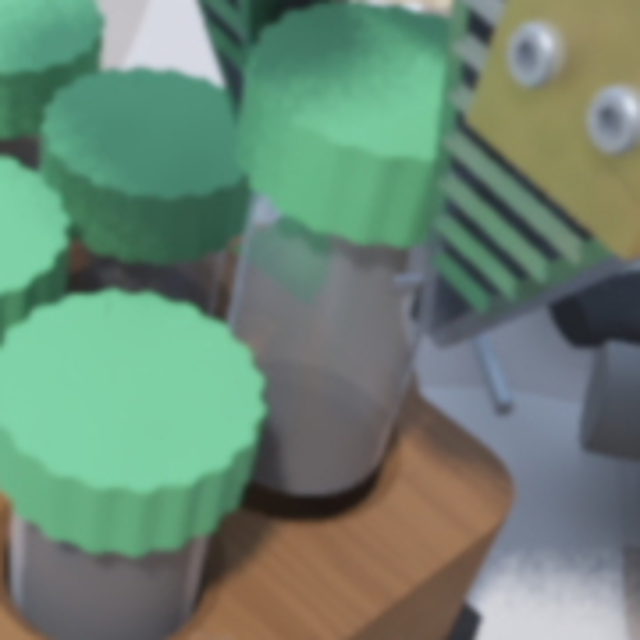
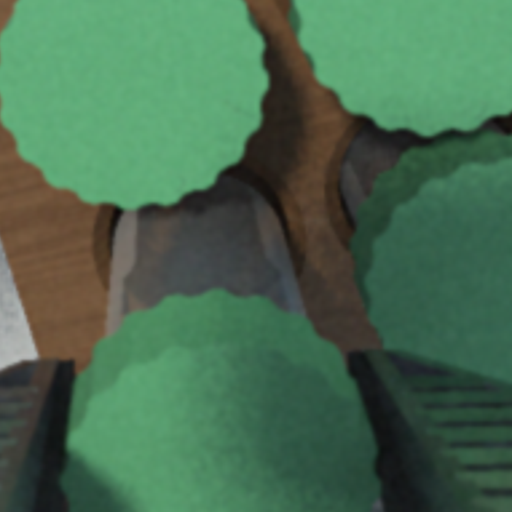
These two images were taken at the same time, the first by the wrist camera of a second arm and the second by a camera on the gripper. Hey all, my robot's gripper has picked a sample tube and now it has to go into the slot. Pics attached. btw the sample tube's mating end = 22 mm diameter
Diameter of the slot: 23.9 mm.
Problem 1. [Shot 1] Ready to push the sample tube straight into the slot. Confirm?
Yes. It's lined up and straight, so slide it straight in.
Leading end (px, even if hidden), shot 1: (294, 432)
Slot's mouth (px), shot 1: (292, 437)
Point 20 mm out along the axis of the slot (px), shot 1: (324, 321)
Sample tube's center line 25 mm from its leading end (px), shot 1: (336, 280)
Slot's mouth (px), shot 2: (199, 245)
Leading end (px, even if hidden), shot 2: (198, 248)
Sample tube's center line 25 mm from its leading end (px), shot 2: (207, 341)
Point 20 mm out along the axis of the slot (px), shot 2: (205, 315)
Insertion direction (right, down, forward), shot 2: [0.04, -0.24, 0.97]
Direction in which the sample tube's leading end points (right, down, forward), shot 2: [0.04, -0.25, 0.97]
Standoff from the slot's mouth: 1.2 mm
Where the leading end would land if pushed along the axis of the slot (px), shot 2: (198, 244)
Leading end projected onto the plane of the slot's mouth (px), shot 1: (293, 438)
